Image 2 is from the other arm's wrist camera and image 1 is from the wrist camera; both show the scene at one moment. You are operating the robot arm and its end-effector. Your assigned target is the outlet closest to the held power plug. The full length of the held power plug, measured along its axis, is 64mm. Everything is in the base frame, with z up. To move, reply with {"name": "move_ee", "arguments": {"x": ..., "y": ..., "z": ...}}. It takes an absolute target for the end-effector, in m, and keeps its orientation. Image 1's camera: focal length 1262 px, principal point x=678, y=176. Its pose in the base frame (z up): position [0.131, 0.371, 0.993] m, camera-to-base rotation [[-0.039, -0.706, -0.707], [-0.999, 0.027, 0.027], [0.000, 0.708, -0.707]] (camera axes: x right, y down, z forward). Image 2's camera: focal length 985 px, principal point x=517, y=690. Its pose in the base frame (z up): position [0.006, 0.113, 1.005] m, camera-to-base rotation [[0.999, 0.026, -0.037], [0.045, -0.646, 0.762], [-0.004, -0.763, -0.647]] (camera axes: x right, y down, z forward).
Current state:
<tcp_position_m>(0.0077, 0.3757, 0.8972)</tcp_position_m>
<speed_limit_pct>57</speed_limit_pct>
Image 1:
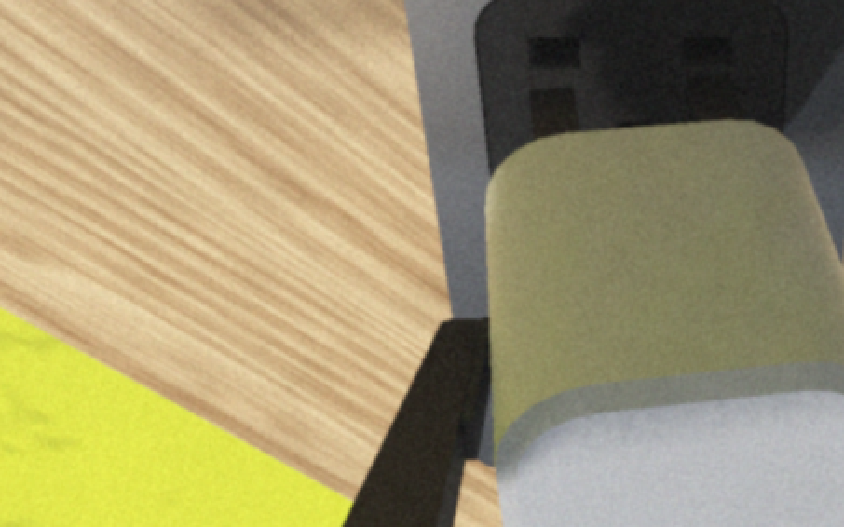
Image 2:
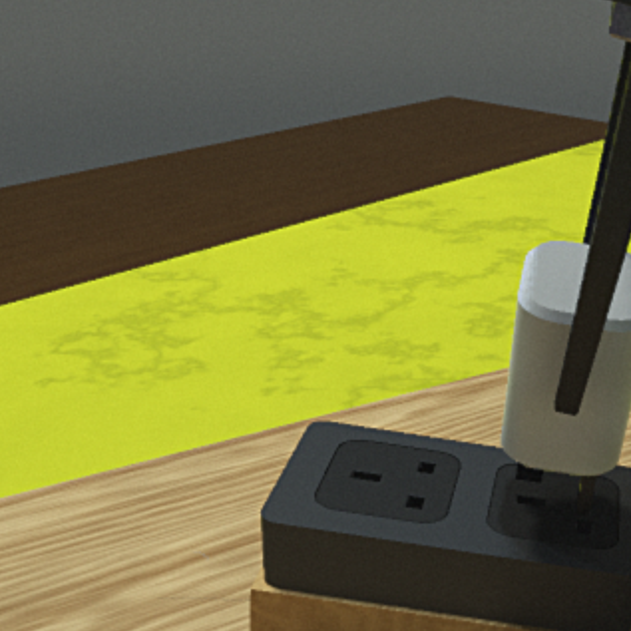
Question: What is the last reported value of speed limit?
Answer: 57%
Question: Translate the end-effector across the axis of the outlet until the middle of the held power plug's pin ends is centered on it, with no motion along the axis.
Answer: {"name": "move_ee", "arguments": {"x": 0.0095, "y": 0.3755, "z": 0.8970}}
